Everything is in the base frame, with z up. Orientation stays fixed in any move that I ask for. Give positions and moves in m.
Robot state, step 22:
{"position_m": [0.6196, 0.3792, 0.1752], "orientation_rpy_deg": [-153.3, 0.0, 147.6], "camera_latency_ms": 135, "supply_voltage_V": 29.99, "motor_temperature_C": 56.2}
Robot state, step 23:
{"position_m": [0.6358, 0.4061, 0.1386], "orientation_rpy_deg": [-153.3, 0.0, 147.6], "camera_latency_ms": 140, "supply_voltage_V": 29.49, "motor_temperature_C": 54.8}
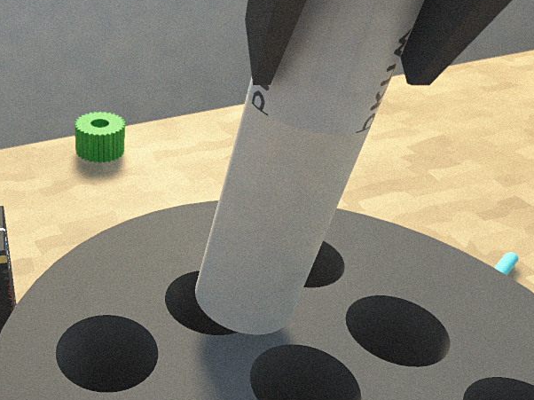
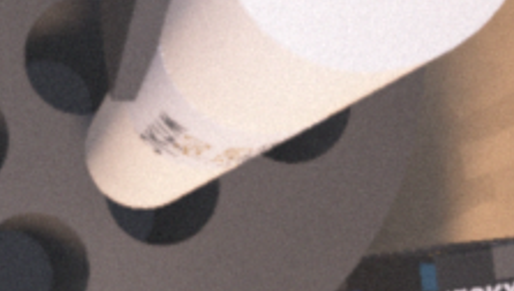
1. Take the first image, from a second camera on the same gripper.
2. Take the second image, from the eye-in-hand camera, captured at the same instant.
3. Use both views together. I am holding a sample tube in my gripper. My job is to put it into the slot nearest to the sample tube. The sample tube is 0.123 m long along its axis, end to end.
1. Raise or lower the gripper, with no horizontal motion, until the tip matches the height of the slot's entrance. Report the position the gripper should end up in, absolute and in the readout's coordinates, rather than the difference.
[0.6358, 0.4061, 0.1309]

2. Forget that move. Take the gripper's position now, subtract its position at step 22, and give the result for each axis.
[0.0162, 0.0269, -0.0366]
